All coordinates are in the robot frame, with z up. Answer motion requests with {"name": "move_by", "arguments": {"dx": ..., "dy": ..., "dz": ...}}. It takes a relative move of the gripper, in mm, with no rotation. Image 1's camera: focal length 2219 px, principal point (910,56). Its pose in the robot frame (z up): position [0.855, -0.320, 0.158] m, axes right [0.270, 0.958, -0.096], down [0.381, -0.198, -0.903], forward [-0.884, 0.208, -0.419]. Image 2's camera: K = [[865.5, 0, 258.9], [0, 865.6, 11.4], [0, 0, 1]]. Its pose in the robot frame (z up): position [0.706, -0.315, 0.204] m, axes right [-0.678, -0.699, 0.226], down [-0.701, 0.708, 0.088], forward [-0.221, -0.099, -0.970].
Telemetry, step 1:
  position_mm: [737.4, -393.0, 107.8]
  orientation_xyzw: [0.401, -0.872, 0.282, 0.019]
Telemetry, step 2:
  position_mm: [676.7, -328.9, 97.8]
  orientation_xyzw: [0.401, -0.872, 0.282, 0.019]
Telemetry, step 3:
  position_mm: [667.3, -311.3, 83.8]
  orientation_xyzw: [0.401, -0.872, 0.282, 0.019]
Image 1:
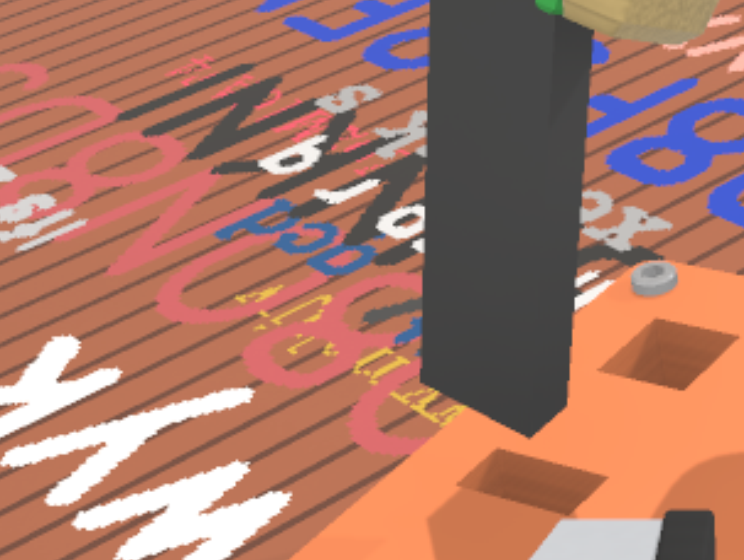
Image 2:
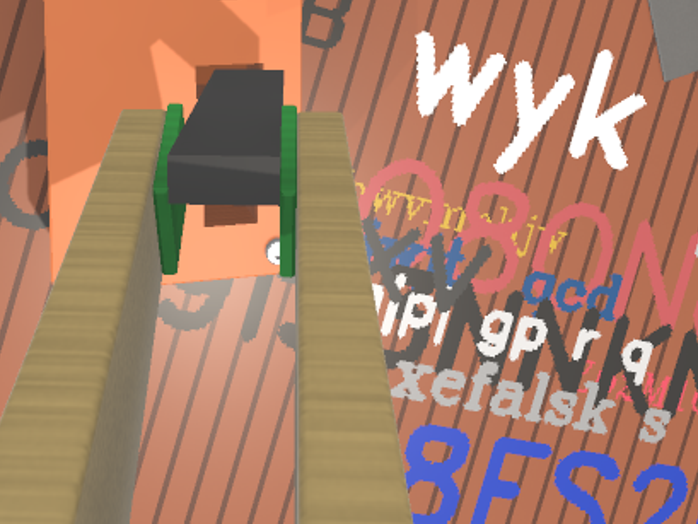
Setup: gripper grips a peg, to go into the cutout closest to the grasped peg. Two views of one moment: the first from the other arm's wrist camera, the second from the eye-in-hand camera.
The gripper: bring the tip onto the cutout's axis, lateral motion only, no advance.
{"name": "move_by", "arguments": {"dx": 0.5, "dy": 2.0, "dz": 0.0}}

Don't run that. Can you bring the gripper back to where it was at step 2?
{"name": "move_by", "arguments": {"dx": 9.4, "dy": -17.6, "dz": 14.0}}
